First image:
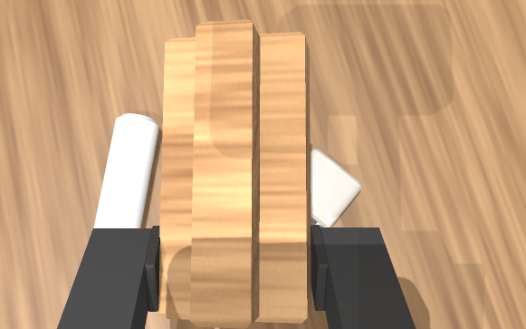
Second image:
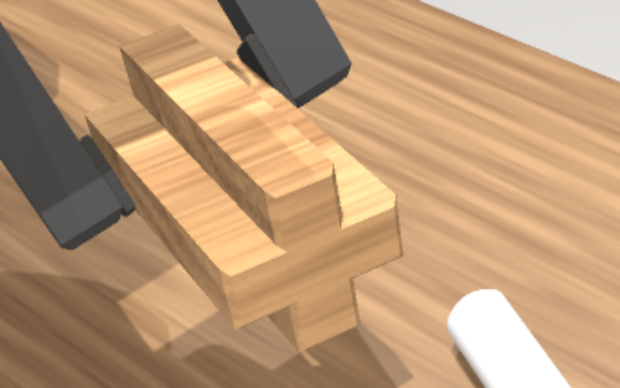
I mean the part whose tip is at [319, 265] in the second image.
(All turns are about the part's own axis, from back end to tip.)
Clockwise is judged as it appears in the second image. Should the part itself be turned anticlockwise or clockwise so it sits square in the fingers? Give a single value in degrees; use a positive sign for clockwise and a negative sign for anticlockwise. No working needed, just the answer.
-11
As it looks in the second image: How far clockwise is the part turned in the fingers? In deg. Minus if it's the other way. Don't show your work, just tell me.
11
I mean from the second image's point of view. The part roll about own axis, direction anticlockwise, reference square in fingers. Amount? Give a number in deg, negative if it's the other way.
-11
